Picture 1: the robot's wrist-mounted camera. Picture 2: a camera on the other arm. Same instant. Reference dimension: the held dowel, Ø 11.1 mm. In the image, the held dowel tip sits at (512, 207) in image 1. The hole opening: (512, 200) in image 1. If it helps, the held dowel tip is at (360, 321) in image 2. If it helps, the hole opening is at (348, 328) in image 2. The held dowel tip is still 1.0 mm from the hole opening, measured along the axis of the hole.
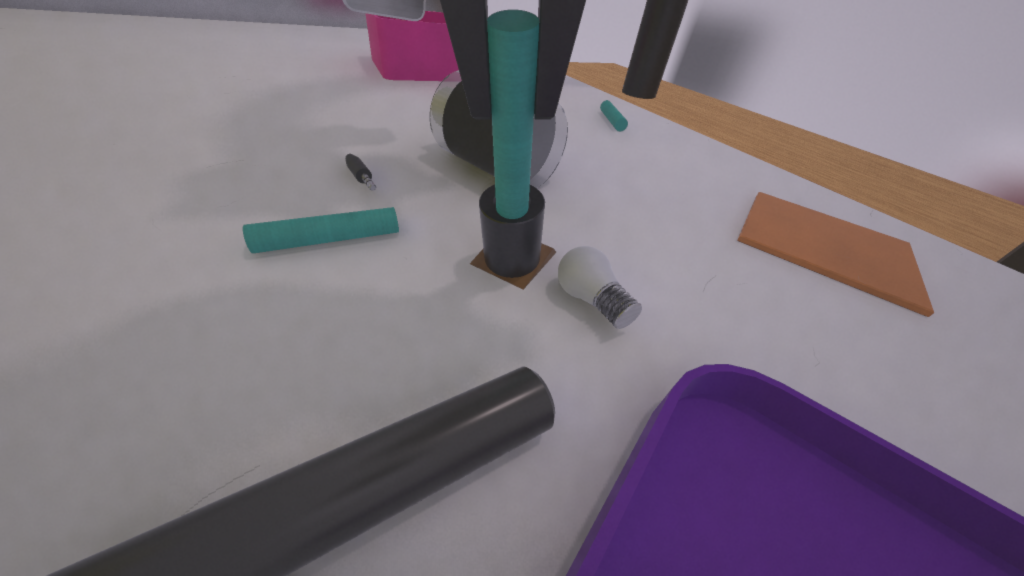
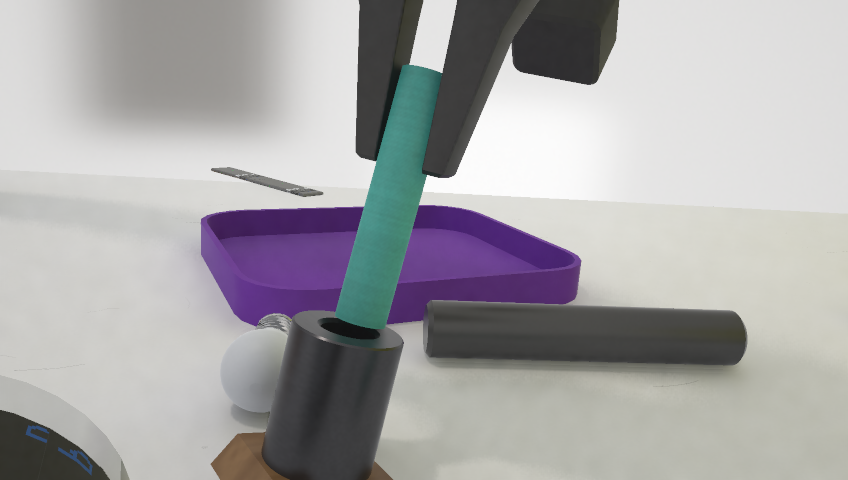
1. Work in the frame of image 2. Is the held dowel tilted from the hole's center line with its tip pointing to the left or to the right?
left
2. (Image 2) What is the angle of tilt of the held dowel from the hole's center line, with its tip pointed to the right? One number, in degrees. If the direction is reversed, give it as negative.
-1.6
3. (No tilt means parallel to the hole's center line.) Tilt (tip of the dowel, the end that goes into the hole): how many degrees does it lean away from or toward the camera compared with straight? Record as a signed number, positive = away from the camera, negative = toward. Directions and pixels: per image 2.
-4.1°
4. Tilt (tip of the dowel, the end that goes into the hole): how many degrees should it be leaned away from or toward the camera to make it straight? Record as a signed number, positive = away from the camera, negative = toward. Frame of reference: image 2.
4.1°
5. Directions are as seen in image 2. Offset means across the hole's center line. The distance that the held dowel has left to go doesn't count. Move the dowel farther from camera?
No
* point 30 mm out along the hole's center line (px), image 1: (511, 117)
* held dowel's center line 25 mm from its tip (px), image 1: (512, 143)
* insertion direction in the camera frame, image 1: [0.00, 0.60, 0.80]
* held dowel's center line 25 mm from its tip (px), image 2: (390, 208)
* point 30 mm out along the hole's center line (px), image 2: (383, 188)
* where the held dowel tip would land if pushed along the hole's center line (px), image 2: (359, 325)
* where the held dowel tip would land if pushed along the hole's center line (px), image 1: (512, 209)
